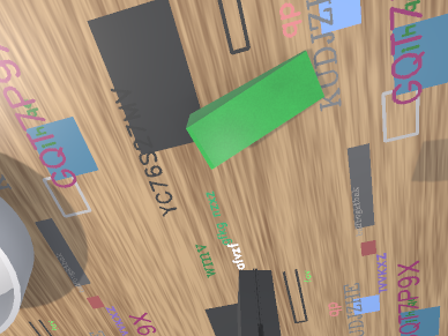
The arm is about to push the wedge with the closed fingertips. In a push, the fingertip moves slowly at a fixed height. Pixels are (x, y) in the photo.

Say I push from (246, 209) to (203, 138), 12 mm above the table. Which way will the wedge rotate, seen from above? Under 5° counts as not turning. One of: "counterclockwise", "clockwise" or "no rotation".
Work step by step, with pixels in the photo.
In the photo, it goes mostly up.
The center of mass is at (242, 116).
The push's line passes left of the center of mass.
Pushing up, left of the center of mass, turns it clockwise.
Answer: clockwise
